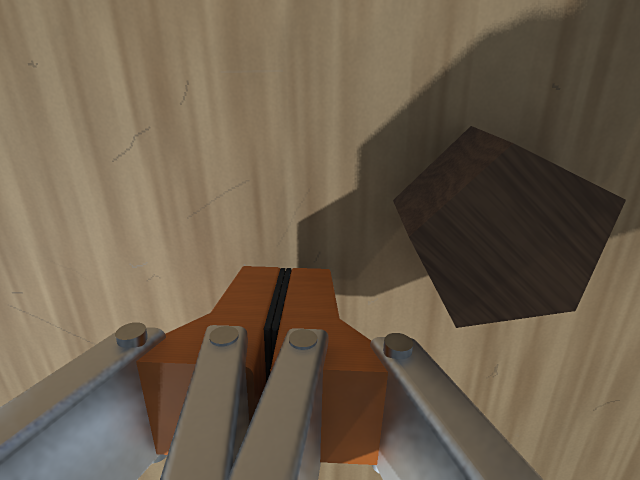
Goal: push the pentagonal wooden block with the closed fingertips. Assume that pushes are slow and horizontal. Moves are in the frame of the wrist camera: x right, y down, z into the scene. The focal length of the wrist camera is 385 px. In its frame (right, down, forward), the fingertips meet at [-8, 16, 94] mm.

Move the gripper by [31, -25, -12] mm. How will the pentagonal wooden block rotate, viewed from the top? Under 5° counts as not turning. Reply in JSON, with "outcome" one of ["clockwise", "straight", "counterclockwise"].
{"outcome": "clockwise"}

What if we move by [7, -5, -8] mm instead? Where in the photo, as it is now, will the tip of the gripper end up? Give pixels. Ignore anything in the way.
[317, 290]
